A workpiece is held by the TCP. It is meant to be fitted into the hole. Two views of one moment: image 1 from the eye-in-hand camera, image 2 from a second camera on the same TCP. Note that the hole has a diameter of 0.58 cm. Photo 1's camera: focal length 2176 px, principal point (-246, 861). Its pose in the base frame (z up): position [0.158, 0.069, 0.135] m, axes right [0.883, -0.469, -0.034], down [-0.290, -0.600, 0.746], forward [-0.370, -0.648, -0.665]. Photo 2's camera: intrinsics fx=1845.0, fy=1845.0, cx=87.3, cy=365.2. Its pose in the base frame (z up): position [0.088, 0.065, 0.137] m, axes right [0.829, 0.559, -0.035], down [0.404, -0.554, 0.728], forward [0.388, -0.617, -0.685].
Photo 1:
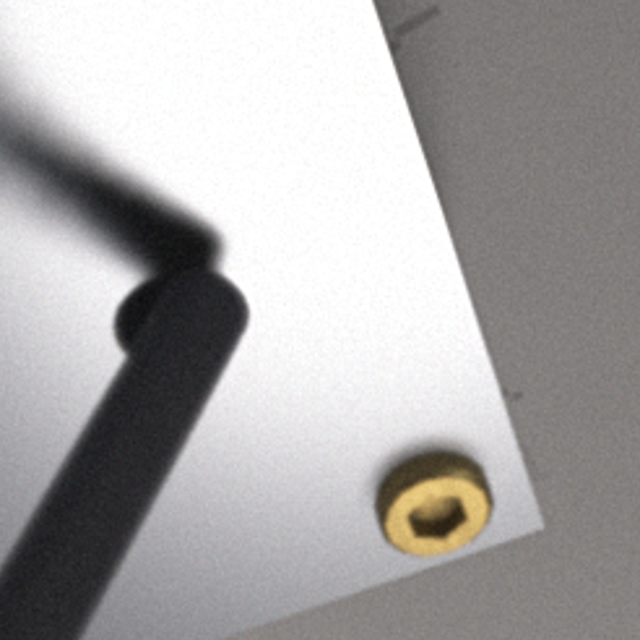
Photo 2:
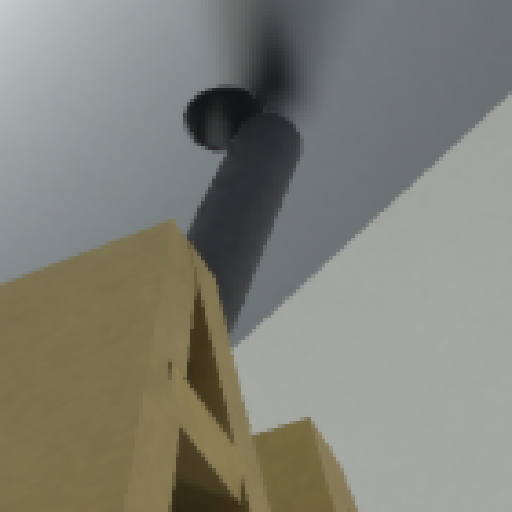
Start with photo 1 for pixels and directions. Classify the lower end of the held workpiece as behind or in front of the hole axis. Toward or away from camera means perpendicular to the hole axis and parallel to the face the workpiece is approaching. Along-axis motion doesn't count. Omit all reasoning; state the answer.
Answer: In front

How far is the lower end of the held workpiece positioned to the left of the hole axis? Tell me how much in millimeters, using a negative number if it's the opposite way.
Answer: -2.1

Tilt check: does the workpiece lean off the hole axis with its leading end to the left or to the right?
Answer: Right

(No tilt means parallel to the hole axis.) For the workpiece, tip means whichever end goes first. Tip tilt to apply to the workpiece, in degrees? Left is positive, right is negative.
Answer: +22°
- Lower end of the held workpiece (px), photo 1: (206, 310)
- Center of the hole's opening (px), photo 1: (168, 321)
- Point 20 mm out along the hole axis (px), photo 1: (204, 552)
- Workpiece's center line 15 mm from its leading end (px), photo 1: (116, 468)
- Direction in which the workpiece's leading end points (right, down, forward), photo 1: [0.43, -0.68, 0.59]
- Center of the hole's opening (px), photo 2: (225, 119)
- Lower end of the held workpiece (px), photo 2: (268, 145)
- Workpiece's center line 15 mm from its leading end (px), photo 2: (235, 219)
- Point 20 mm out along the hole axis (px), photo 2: (229, 310)
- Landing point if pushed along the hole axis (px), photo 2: (266, 120)
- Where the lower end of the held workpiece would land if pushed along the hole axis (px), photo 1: (200, 279)

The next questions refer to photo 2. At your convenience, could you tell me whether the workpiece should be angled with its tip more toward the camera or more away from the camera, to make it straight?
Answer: Toward

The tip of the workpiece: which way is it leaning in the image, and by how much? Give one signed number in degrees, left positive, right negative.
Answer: -9°

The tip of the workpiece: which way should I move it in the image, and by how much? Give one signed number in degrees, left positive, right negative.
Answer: 9°
